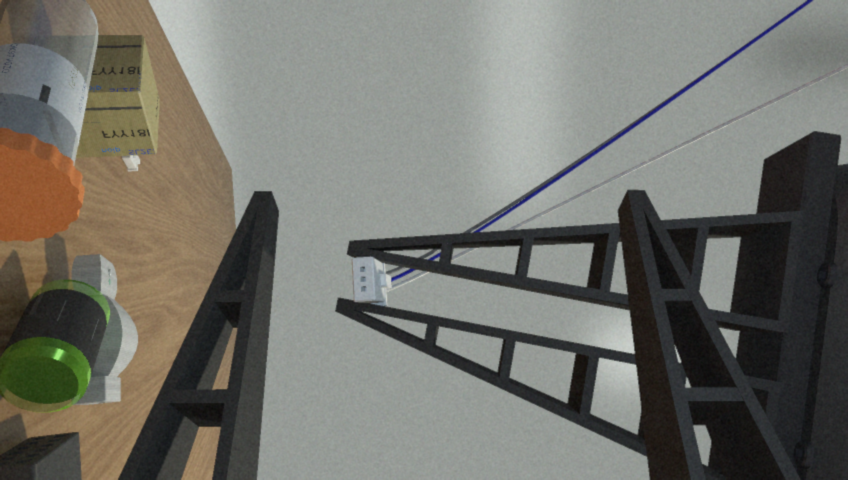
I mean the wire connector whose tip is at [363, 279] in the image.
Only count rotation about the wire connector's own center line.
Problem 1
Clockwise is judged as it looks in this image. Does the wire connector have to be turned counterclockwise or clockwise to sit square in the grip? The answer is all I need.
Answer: Clockwise
